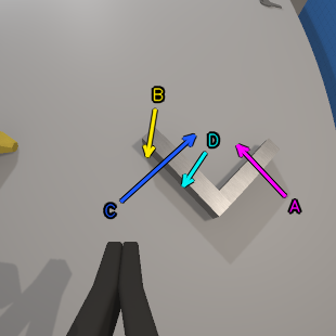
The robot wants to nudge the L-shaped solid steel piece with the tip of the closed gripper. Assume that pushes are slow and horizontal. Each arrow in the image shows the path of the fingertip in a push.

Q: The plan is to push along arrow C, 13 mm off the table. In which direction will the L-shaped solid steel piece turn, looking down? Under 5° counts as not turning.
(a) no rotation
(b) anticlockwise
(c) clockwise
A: c
